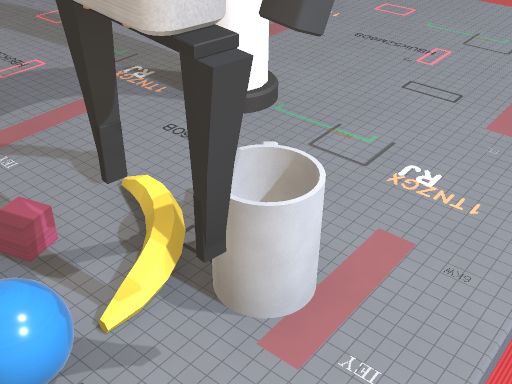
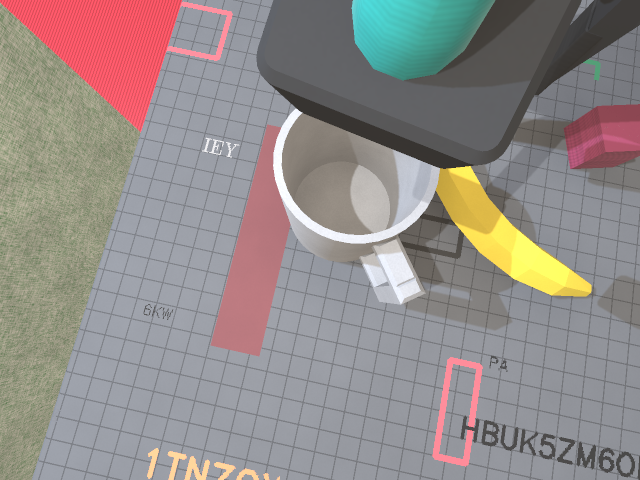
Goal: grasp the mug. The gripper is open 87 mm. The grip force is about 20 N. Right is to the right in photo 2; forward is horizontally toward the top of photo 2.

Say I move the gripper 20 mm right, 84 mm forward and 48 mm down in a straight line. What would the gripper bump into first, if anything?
The ball
